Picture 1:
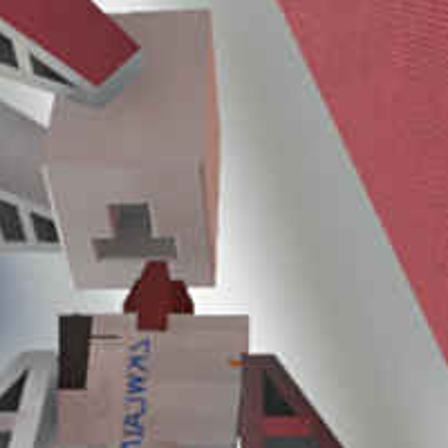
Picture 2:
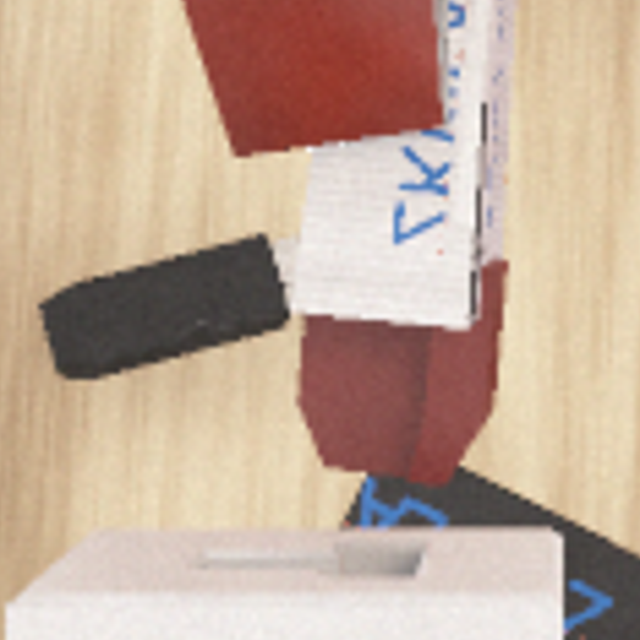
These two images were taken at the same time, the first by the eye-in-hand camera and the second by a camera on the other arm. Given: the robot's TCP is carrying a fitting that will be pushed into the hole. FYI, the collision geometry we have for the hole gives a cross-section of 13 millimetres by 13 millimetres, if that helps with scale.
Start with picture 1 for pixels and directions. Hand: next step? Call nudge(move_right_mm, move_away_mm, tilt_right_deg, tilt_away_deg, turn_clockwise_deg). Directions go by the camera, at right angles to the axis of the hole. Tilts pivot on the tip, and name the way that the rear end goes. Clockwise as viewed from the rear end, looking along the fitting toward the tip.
nudge(-4.6, -3.8, -1, -6, -2)
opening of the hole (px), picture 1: (133, 233)
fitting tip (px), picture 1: (158, 274)
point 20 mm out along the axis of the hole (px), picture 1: (122, 335)
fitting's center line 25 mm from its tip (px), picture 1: (149, 418)
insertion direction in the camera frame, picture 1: [0.06, -0.71, 0.71]
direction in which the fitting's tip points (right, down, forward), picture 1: [0.05, -0.77, 0.63]
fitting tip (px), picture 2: (388, 471)
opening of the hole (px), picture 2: (309, 558)
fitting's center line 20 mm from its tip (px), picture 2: (418, 145)
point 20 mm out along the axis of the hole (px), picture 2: (304, 225)
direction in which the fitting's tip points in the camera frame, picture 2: [-0.09, 0.99, 0.09]
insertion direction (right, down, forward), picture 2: [0.01, 1.00, 0.08]
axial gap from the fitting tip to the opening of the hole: 4.7 mm
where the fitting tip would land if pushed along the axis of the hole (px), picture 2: (389, 548)
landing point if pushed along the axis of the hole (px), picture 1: (160, 251)
